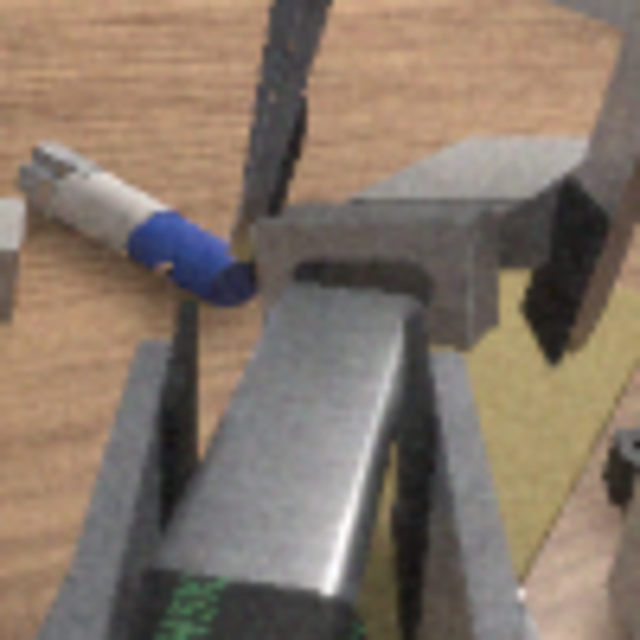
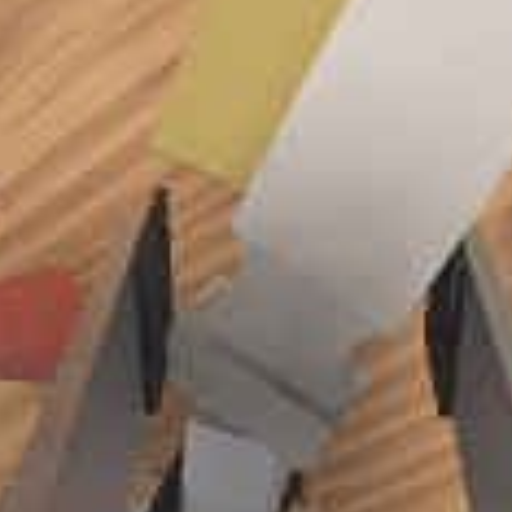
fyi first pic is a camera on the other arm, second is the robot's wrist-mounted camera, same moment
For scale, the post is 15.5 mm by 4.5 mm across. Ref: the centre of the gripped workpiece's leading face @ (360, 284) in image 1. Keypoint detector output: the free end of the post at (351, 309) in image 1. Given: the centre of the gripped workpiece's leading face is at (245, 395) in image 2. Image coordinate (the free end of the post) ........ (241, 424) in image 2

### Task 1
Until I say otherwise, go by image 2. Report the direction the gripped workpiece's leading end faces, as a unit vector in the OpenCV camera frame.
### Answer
[-0.46, 0.79, 0.40]
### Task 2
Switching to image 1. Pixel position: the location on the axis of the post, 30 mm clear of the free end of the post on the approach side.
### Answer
(388, 209)
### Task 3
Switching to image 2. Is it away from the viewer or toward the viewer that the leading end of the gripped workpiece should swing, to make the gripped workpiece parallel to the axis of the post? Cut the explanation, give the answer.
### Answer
away
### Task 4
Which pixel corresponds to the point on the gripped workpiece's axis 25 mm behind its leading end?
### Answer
(325, 263)
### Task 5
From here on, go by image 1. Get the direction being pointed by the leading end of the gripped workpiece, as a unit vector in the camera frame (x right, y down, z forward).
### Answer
[-0.37, 0.21, -0.90]
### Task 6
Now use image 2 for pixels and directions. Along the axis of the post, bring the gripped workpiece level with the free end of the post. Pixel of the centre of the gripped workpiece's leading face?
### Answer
(241, 425)
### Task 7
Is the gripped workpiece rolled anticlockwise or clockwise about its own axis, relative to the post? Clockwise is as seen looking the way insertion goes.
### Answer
clockwise
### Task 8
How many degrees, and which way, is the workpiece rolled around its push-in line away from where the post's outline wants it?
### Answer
10° clockwise.
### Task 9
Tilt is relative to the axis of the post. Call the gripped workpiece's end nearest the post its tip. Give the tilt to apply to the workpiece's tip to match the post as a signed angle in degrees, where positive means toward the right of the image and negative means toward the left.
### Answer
+16°
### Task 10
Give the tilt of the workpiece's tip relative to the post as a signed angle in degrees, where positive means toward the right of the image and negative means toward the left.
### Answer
-16°
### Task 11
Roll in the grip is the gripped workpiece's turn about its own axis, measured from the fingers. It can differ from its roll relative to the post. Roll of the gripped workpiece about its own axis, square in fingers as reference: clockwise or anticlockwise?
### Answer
clockwise
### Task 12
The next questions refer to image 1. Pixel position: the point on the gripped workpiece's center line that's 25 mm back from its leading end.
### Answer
(439, 233)
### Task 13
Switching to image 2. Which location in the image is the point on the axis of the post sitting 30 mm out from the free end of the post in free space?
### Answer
(267, 262)
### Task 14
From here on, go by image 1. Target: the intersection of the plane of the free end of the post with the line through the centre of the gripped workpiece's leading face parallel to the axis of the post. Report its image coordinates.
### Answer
(351, 309)
